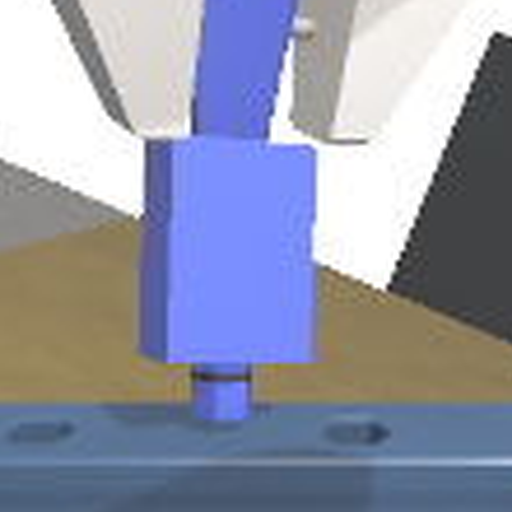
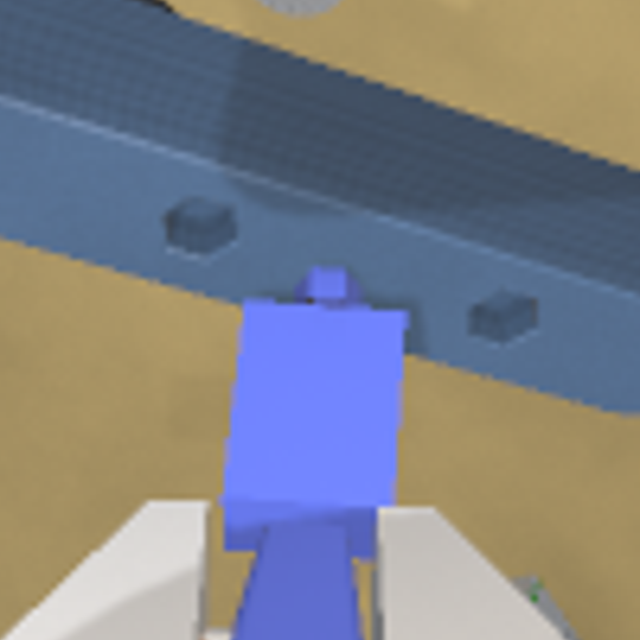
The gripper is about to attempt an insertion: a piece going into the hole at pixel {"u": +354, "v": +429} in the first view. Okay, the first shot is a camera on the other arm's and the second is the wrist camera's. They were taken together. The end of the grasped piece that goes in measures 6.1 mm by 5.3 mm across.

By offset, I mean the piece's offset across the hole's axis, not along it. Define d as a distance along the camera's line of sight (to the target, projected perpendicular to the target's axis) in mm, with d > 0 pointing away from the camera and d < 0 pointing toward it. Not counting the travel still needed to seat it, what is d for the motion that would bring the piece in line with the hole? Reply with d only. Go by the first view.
-1
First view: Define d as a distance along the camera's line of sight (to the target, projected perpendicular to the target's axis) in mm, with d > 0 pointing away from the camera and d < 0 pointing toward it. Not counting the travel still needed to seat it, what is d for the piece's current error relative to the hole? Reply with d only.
1
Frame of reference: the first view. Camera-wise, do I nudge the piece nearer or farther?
nearer
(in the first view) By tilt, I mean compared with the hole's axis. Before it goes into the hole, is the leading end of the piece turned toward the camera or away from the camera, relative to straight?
toward
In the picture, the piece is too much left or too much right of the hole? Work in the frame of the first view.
Too much left
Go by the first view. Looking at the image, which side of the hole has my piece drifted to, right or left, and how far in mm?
Left, 13 mm
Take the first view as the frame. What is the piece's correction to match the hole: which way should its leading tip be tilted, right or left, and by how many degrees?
Right, 2 degrees
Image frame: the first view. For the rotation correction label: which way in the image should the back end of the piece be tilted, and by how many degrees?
Left, 2°
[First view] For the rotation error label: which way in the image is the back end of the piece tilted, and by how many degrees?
Right, 2°
